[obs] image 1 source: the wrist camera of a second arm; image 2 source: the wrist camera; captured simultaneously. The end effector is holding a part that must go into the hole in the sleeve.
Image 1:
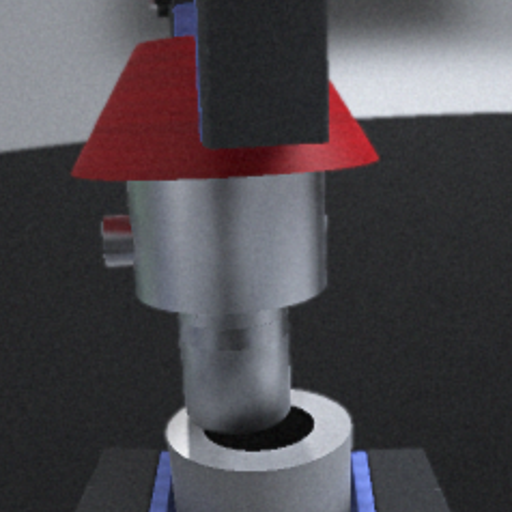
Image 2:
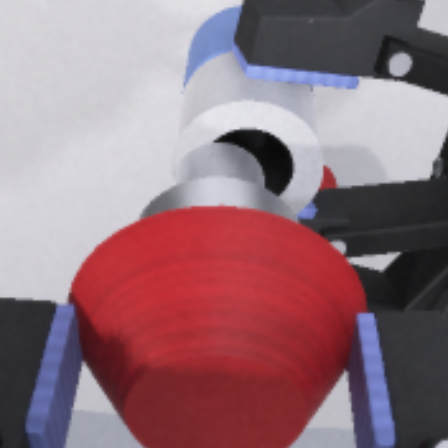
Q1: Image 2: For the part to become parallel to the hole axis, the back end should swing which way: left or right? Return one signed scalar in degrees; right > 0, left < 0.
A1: -1

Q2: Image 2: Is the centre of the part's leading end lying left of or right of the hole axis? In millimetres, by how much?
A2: left, 4.9 mm

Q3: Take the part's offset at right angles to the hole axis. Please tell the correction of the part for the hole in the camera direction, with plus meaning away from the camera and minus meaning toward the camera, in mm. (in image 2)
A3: -2.2 mm

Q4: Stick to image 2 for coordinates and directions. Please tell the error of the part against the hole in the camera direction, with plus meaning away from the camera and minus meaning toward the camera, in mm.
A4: +2.2 mm

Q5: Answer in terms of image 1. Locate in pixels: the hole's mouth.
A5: (258, 424)

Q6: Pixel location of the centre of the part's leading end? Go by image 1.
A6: (238, 410)

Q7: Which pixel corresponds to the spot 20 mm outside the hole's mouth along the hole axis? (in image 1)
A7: (251, 290)

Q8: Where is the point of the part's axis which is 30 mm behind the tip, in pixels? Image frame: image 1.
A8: (227, 211)

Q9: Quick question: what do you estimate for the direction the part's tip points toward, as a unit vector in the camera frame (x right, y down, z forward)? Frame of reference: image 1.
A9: [0.04, 0.97, 0.25]

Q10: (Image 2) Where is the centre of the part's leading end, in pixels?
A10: (219, 178)

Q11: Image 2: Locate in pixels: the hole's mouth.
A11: (247, 168)

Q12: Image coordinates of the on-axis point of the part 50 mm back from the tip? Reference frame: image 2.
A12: (215, 399)

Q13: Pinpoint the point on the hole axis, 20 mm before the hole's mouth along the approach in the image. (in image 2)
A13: (247, 239)

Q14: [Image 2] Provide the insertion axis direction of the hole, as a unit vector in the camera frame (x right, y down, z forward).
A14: [0.01, -0.48, 0.88]

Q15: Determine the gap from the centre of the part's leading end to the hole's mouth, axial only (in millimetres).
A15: 0.3 mm

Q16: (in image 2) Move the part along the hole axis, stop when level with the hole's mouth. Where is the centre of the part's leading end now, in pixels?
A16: (219, 178)

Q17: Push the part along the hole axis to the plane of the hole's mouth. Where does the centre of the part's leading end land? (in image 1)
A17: (238, 412)
